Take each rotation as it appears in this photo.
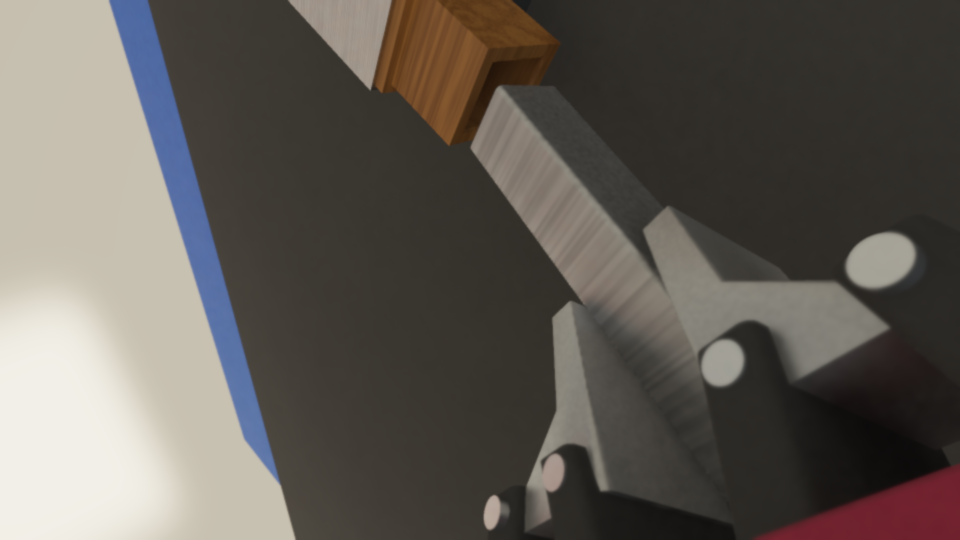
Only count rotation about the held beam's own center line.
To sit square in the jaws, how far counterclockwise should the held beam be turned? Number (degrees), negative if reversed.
-11
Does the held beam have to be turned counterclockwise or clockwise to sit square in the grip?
Clockwise
